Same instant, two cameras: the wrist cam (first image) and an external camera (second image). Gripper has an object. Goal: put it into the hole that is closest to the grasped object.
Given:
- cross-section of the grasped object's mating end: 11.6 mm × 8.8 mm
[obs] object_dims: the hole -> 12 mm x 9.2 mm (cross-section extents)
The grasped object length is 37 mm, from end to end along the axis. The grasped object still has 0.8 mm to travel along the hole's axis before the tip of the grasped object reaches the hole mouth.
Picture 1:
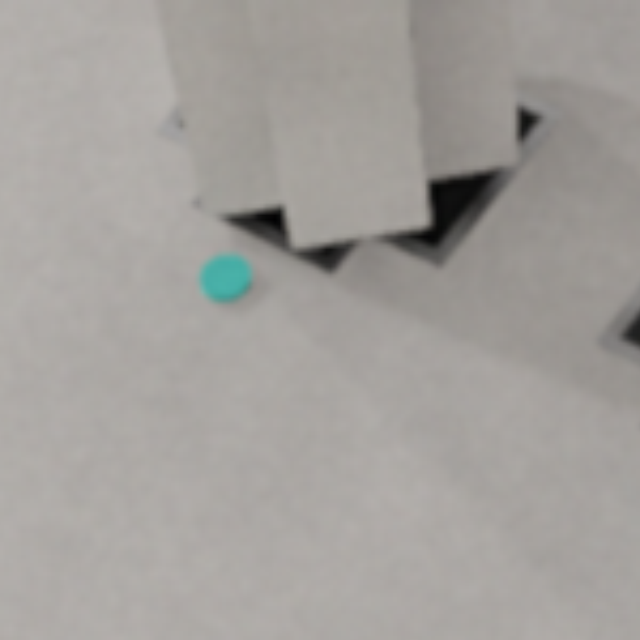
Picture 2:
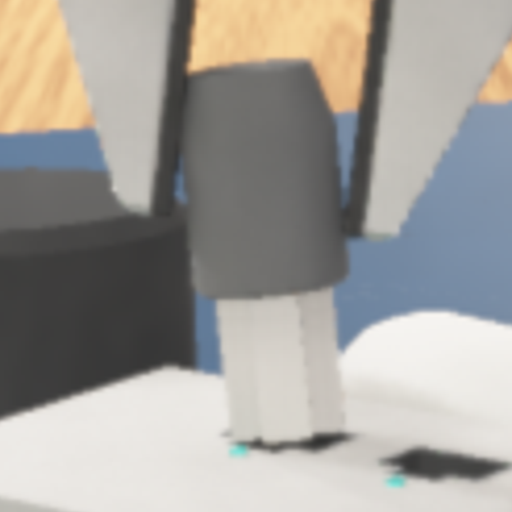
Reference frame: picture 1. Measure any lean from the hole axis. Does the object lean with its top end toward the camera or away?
away
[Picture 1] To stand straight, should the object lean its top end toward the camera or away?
toward
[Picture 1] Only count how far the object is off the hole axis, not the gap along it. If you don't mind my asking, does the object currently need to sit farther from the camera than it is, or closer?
farther
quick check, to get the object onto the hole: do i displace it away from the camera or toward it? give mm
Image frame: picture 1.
away from the camera, 1.1 mm
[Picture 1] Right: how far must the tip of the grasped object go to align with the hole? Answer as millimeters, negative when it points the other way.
0.0
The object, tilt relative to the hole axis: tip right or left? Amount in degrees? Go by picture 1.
right, 5°
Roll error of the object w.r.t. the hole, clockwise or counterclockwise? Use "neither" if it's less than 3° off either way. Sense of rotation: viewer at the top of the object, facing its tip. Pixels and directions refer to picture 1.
counterclockwise
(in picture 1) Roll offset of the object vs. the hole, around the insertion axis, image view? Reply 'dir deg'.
ccw 37
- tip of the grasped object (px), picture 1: (355, 129)
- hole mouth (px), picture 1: (356, 122)
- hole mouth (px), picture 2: (289, 435)
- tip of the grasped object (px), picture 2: (288, 430)
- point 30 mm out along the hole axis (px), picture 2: (284, 144)
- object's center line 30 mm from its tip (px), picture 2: (257, 137)
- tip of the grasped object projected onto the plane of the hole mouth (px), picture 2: (288, 437)
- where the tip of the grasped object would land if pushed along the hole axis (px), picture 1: (356, 144)
